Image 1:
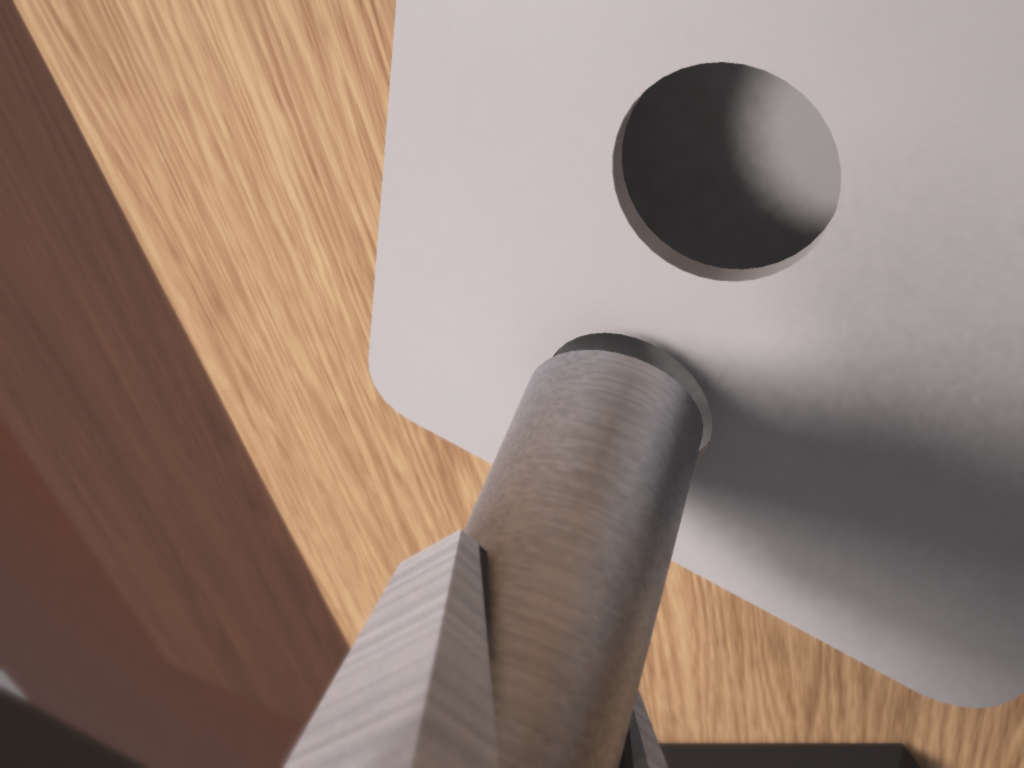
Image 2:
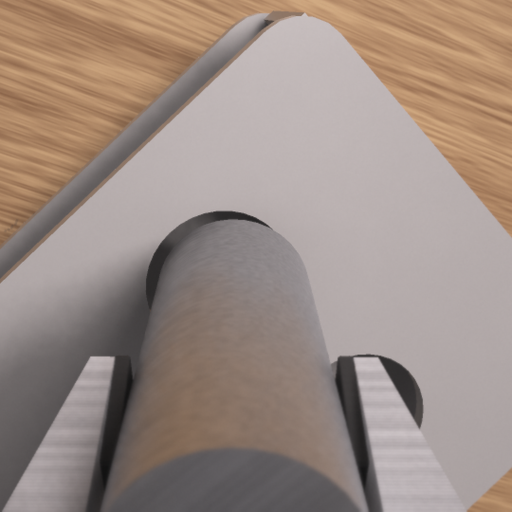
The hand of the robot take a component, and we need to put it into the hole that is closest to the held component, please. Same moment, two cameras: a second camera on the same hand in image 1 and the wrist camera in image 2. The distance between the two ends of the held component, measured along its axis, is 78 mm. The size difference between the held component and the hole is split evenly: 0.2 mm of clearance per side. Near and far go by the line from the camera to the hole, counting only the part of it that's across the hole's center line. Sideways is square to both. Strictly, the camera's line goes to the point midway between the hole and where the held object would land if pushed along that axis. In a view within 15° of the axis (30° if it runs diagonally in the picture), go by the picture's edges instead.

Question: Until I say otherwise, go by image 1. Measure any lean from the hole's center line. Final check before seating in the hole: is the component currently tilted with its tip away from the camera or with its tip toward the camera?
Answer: It is tilted with its tip 6° toward the camera.
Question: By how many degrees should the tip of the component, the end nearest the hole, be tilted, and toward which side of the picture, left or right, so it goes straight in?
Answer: 10° to the right
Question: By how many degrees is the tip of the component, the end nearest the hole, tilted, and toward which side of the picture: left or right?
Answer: 10° to the left
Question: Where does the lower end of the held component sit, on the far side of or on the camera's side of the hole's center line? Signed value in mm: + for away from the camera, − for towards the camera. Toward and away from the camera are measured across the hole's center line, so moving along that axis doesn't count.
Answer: -1.4
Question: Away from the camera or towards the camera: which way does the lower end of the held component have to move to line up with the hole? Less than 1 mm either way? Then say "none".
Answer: Away
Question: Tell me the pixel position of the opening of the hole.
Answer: (624, 407)
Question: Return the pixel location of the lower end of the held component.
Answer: (612, 414)
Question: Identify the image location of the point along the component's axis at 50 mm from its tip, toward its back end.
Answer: (516, 694)
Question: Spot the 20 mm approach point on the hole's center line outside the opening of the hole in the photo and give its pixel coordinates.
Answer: (578, 483)
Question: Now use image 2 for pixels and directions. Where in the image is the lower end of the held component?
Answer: (233, 292)
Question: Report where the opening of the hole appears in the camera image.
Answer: (220, 283)
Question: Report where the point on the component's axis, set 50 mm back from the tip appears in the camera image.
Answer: (233, 430)
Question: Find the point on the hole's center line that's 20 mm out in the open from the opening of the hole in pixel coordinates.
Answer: (241, 321)
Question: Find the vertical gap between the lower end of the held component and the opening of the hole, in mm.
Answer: 4.3 mm
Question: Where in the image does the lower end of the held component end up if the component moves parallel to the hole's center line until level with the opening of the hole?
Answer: (229, 284)
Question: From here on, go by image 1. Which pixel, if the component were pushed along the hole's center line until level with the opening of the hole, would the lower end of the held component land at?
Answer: (621, 399)
